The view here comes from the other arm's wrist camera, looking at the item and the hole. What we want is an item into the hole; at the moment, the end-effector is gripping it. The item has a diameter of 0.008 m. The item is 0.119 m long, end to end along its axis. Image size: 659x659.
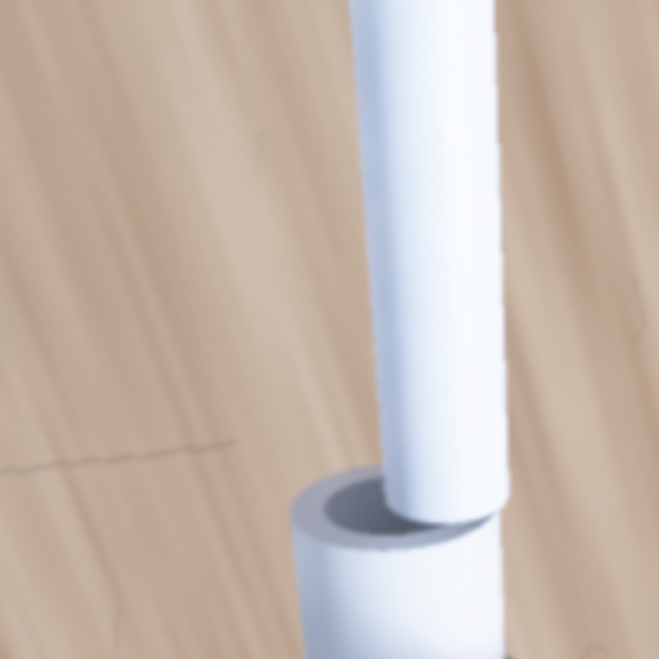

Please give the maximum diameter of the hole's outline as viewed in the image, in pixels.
142

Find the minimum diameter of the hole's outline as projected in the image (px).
60

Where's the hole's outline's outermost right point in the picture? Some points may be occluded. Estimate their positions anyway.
(465, 500)

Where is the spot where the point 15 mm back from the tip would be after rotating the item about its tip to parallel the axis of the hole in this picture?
(435, 272)

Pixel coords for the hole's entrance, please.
(394, 504)

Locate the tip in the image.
(446, 495)

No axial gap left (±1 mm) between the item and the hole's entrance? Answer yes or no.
Yes

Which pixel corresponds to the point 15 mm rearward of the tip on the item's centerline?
(435, 272)

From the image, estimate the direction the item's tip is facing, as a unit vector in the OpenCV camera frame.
[0.00, 0.87, 0.49]

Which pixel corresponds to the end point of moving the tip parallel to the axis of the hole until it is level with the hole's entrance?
(447, 504)

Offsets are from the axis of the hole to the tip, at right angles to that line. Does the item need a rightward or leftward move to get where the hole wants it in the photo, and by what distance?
Leftward, 3.4 mm

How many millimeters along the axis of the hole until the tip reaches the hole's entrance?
0.7 mm

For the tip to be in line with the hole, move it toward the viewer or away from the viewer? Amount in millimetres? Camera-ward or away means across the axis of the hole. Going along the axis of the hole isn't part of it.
0.5 mm away

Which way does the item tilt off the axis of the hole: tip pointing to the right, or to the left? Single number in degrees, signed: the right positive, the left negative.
0
